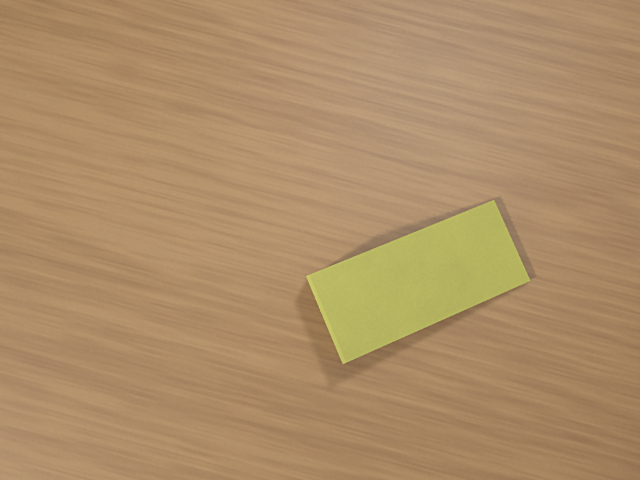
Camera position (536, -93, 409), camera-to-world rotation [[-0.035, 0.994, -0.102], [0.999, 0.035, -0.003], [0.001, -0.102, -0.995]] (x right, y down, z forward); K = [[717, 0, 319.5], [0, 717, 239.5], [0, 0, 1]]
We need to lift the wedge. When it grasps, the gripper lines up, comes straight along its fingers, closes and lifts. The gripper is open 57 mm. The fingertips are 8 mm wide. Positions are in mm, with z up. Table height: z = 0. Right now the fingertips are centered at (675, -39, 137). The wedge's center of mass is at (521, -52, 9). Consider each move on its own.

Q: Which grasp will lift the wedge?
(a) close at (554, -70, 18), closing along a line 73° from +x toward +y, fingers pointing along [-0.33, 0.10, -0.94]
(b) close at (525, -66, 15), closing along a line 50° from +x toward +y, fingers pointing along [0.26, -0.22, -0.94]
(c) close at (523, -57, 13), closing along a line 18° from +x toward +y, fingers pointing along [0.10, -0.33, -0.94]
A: (c)

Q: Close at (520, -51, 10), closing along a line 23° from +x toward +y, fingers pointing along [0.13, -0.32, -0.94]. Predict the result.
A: It's held firmly, and lifts cleanly.

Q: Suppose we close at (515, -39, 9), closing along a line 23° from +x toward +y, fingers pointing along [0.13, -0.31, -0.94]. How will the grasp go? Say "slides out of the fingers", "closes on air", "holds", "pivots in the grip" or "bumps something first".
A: holds

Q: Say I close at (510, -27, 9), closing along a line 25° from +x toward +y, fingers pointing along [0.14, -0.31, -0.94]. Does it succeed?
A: Yes

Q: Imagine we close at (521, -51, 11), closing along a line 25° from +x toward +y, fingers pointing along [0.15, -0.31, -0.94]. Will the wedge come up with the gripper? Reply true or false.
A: true

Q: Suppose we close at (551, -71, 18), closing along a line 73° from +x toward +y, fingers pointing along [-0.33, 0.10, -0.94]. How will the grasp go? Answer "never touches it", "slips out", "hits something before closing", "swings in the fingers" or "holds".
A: slips out

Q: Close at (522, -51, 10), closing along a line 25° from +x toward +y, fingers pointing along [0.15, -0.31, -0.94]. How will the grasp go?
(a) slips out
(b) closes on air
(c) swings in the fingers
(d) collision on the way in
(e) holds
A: e
